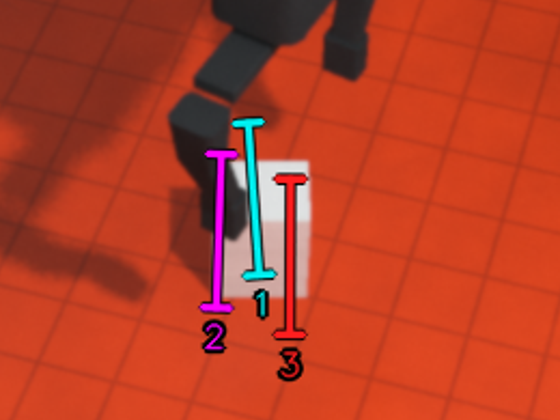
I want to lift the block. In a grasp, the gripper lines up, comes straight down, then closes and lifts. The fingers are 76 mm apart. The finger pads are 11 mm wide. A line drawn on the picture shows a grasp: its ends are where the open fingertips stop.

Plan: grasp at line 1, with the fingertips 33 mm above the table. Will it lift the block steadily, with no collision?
Yes
